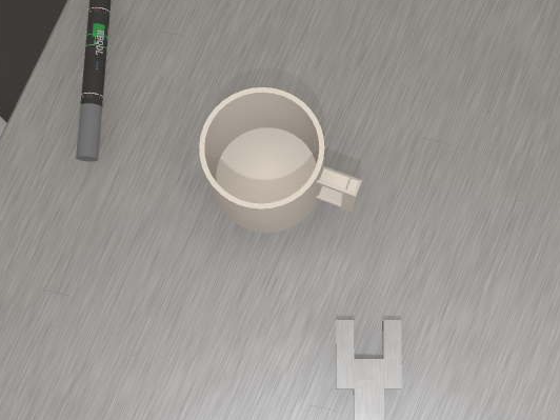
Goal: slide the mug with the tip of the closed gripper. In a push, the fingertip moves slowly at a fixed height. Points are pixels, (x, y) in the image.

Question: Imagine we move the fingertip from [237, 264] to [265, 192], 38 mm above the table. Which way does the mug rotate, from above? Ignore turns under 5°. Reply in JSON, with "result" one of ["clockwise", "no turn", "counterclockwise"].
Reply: {"result": "no turn"}
